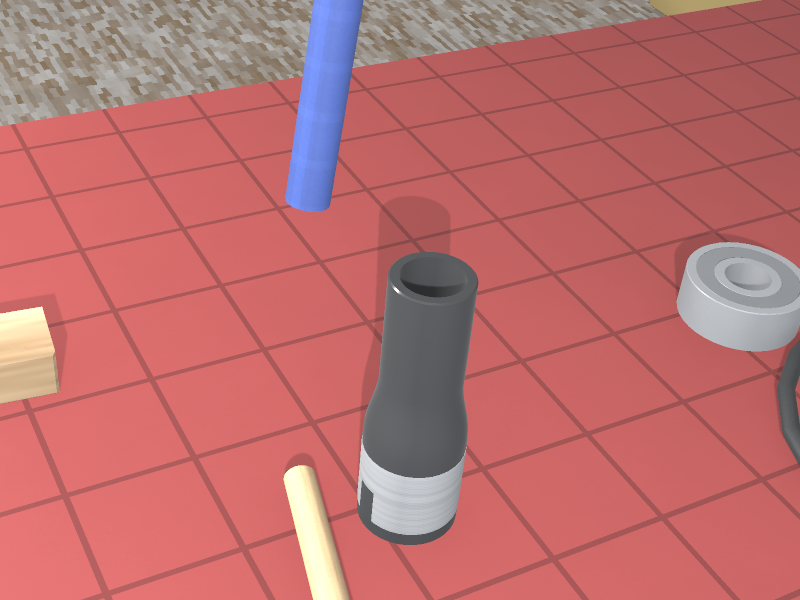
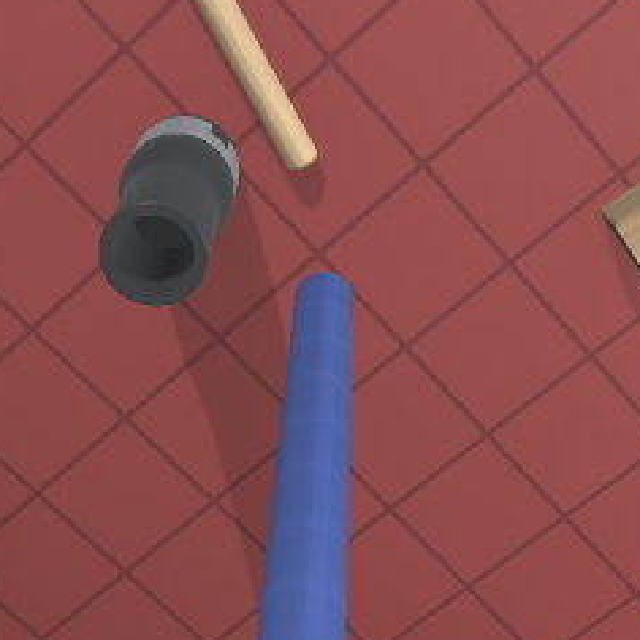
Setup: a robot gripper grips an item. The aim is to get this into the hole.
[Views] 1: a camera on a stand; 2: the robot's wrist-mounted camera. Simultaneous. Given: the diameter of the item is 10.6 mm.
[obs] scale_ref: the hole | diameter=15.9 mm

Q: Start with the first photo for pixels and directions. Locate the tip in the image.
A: x=307, y=201
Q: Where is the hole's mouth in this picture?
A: x=433, y=276
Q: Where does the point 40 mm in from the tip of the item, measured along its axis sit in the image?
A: x=333, y=36
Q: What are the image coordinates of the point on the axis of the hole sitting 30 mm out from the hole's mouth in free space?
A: x=446, y=165
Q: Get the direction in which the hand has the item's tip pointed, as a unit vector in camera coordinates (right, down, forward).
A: [-0.17, 0.86, 0.47]
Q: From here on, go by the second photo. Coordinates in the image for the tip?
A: x=323, y=296
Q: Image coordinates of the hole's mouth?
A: x=153, y=255
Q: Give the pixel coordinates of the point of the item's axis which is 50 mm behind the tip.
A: x=312, y=461
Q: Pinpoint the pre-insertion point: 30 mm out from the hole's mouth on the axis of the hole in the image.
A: x=133, y=309
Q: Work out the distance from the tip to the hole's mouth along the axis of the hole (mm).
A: 10.3 mm
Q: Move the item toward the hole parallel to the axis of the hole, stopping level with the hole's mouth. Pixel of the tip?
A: x=321, y=278
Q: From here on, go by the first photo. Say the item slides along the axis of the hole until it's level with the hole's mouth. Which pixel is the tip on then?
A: x=306, y=238
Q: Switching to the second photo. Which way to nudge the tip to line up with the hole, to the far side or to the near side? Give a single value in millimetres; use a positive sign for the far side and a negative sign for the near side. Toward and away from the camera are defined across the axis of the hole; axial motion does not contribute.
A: -0.3
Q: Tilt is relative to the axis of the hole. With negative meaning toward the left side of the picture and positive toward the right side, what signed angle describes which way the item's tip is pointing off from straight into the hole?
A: +2°
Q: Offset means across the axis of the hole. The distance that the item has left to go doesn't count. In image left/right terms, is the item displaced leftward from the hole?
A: No
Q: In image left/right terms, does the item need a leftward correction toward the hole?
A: Yes
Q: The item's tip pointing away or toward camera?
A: toward
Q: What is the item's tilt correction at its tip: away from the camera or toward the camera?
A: The tip needs 10° away from the camera.
